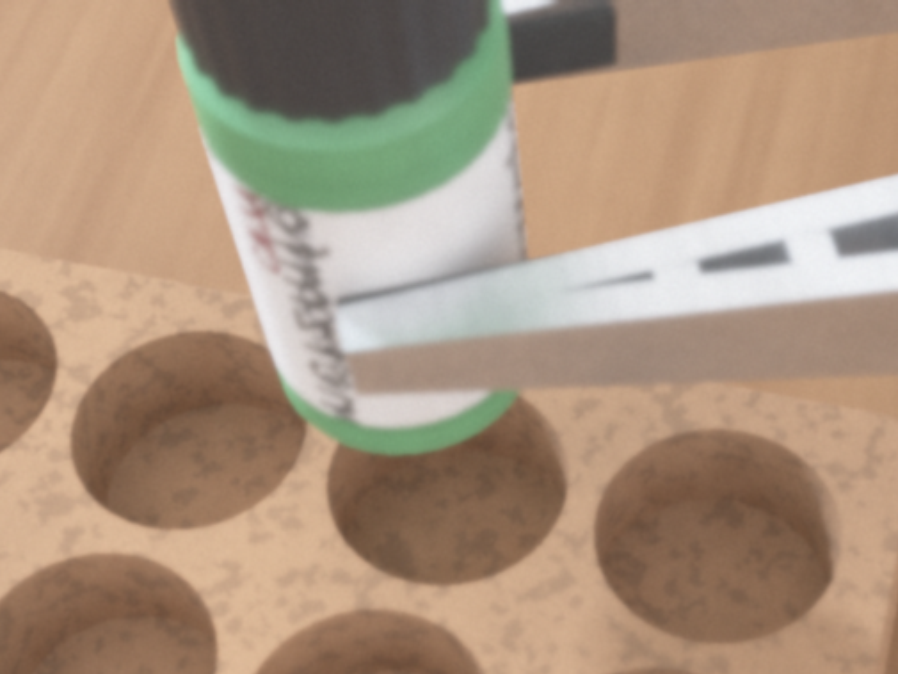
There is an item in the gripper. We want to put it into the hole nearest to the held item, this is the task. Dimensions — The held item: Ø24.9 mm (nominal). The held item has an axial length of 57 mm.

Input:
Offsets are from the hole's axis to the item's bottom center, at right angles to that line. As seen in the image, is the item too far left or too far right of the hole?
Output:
Too far left
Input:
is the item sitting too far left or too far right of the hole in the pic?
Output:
too far left
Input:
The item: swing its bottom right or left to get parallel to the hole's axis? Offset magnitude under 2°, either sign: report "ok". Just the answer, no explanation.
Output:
ok
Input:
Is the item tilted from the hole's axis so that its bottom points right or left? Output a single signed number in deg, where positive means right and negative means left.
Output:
0
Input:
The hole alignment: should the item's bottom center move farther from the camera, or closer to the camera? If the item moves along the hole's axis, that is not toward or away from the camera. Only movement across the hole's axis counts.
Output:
closer
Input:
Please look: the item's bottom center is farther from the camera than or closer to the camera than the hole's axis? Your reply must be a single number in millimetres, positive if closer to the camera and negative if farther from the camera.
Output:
-2.7
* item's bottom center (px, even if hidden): (408, 357)
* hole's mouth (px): (447, 479)
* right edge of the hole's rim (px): (566, 457)
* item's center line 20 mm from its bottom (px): (381, 221)
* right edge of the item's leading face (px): (513, 338)
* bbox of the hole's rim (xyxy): [326, 379, 568, 585]
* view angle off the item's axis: 37°
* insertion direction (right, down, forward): [0.03, 0.45, 0.89]
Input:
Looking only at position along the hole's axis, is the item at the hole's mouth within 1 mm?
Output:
no
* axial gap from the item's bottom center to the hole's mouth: 18.7 mm
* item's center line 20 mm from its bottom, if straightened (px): (381, 221)
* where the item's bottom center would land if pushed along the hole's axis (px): (429, 461)
